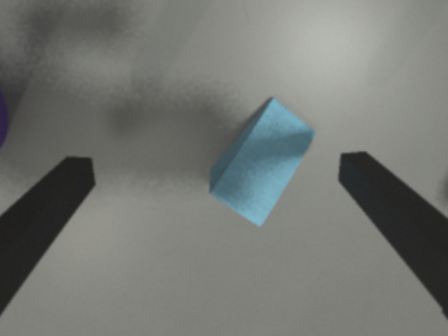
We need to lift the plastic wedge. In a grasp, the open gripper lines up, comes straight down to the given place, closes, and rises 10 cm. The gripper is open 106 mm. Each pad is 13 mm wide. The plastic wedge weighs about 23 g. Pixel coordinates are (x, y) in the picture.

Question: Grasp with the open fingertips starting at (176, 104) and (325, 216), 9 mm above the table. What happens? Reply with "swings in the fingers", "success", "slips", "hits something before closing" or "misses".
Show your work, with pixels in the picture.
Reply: Way in: clear.
The fingers overlap it by 14 mm from their tips.
Width at the pads: 30 mm
Once gripped, the pads press on it head-on.
Weight: about 23 g
Center of mass: (256, 167), 0 mm horizontally from the middle of where it's gripped
The pads can hold that.
Answer: success
